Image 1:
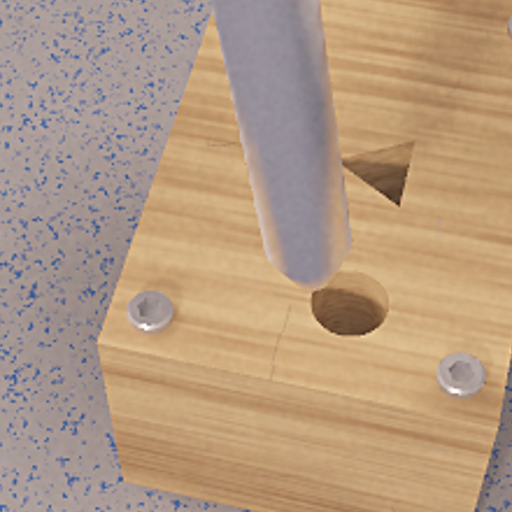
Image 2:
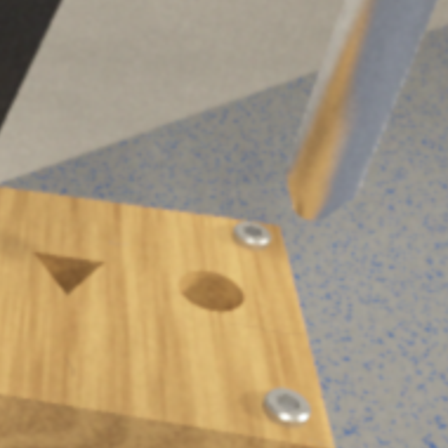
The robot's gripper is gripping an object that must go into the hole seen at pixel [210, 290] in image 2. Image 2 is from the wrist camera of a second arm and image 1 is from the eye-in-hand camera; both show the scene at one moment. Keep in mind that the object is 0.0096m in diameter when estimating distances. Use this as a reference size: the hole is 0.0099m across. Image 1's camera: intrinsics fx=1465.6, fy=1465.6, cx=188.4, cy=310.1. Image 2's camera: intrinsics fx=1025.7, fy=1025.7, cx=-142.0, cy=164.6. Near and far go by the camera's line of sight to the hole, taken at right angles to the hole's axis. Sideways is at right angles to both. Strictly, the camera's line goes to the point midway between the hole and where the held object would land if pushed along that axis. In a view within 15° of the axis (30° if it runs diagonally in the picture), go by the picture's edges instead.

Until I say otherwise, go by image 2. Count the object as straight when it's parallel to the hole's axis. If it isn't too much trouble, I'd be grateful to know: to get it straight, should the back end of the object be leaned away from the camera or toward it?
Away

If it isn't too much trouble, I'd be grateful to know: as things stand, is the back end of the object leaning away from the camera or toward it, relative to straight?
Toward
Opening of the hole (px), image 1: [349, 303]
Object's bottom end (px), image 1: [313, 273]
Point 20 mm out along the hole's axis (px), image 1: [358, 210]
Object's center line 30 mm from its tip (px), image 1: [281, 90]
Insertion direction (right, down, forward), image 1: [0.05, 0.53, 0.85]
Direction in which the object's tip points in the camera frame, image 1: [0.17, 0.56, 0.81]
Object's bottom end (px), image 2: [310, 209]
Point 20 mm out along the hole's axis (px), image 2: [241, 183]
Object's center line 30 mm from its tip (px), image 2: [379, 28]
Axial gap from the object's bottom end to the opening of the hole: 19.3 mm
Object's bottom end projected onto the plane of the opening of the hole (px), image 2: [275, 313]
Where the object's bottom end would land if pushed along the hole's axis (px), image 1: [309, 359]

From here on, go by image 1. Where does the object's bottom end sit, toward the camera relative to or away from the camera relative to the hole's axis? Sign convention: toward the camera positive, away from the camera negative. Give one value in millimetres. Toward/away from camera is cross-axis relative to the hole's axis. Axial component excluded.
8.6

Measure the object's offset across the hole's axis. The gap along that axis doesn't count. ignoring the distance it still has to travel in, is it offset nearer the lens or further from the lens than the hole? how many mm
nearer the lens, 8.6 mm
